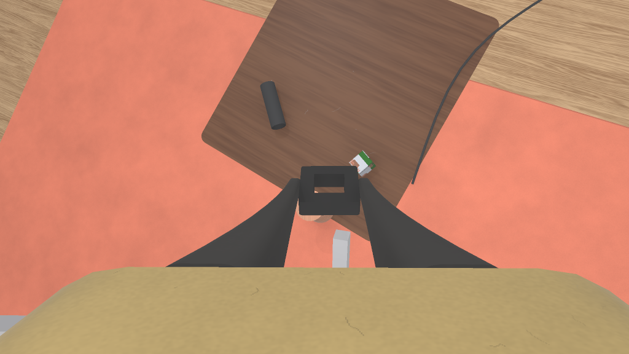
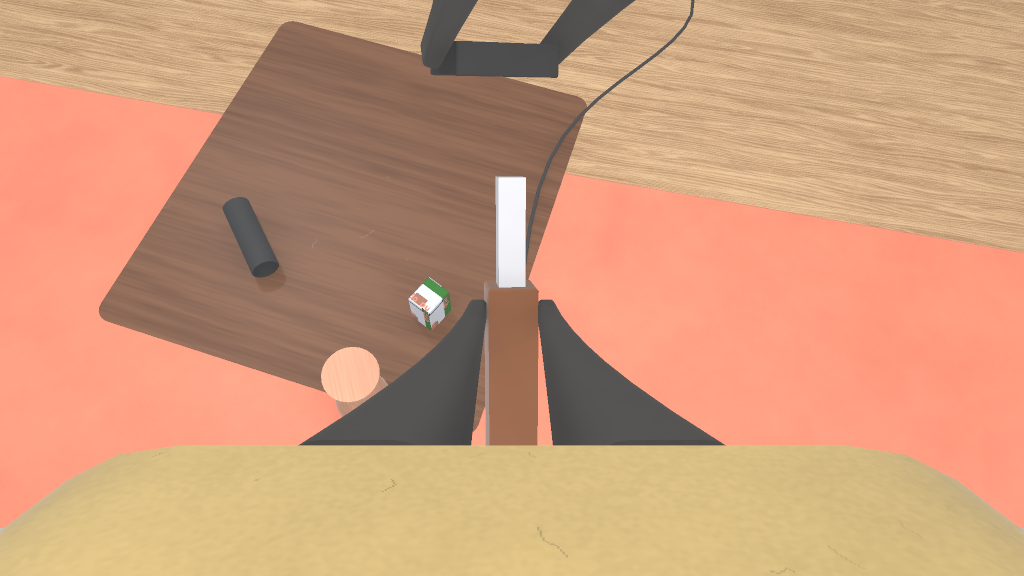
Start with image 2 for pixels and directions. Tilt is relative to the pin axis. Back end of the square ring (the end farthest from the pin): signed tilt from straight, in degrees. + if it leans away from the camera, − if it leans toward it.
-5°
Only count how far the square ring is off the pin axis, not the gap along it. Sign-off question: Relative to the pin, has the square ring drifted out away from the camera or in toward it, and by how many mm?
In toward the camera, 6.1 mm
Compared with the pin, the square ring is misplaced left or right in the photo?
Left
